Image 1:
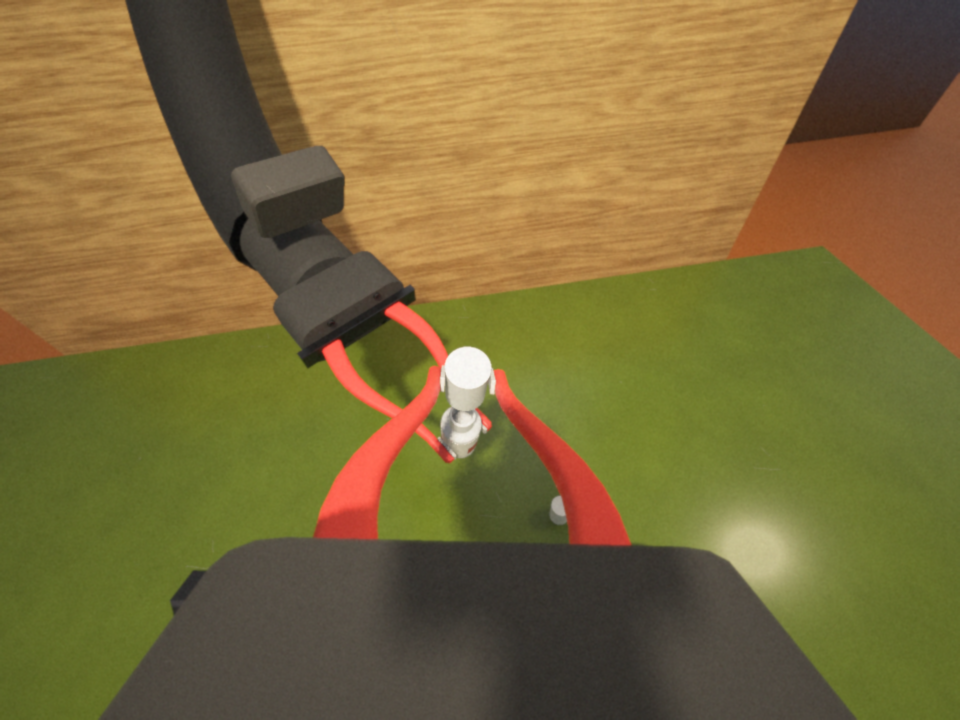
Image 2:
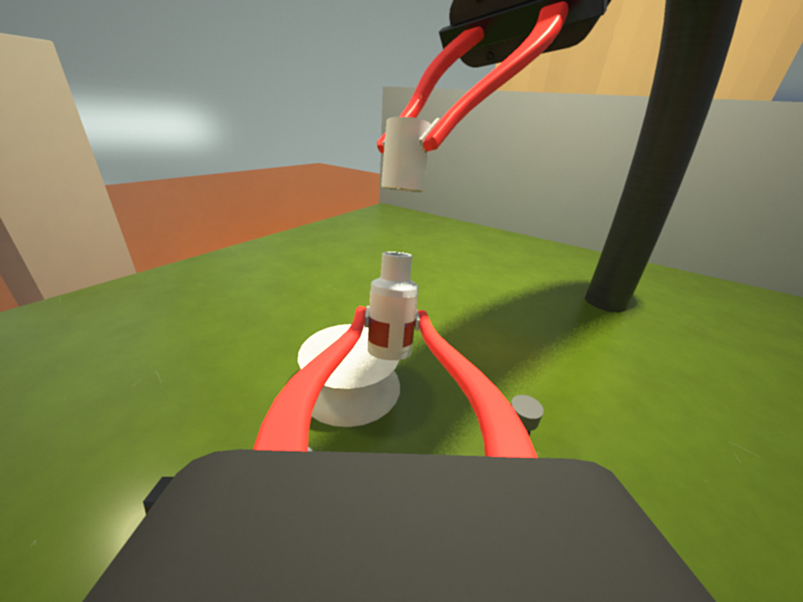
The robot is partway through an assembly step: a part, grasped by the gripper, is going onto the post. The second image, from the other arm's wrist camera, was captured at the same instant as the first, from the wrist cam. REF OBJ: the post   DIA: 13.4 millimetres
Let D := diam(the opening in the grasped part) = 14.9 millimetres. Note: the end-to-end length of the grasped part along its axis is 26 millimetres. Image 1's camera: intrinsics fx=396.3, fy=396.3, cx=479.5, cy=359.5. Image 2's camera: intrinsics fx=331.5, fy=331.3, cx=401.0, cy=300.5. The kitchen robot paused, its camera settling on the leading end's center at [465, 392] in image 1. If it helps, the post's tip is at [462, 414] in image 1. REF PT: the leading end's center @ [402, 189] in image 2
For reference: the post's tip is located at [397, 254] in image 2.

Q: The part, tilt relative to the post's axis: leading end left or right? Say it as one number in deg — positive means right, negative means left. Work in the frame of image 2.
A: -1
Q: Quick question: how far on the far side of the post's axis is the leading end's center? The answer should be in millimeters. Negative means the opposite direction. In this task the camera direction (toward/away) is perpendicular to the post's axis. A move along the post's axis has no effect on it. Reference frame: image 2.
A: -0.4
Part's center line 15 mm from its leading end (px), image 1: [466, 378]
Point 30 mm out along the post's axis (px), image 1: [465, 390]
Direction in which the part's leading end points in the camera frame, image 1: [-0.08, 0.45, 0.89]
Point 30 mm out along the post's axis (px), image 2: [403, 183]
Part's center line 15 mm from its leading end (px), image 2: [406, 151]
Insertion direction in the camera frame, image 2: [-0.09, 0.96, 0.27]
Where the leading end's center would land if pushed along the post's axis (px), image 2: [397, 254]
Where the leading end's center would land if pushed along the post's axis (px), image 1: [462, 413]
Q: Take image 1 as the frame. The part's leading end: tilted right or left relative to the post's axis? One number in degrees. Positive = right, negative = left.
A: 0
